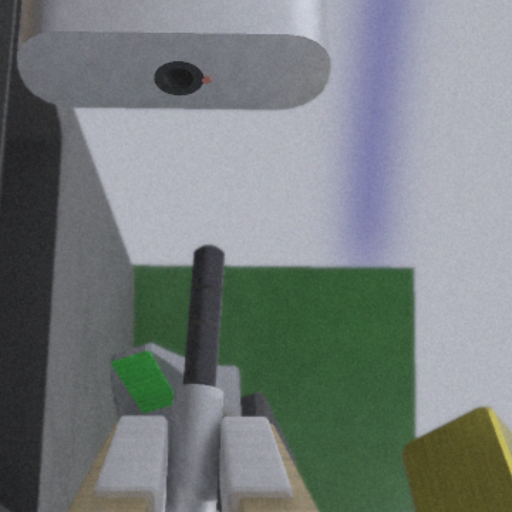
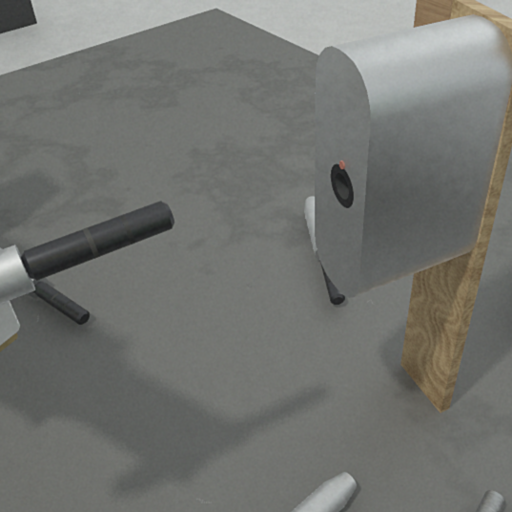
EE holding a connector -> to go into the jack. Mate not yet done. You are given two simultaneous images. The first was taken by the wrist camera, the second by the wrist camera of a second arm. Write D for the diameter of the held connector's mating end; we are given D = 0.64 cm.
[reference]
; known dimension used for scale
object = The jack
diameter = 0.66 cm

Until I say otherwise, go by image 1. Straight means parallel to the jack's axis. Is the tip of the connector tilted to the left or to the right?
The tip is tilted to the right.
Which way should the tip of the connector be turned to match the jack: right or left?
Left
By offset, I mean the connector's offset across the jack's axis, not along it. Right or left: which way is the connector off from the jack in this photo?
It's off to the right.
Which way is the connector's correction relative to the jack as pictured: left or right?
Left
